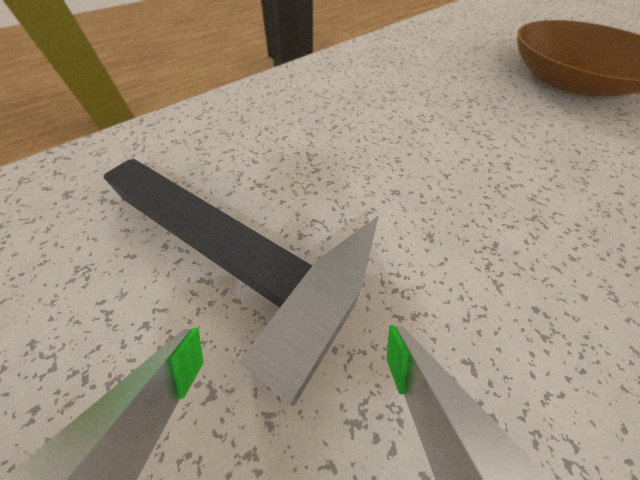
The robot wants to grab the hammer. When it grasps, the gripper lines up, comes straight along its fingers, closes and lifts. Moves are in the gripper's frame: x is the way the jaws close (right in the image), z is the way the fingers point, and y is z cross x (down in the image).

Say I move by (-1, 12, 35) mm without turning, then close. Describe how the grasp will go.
It's held firmly, and lifts cleanly.
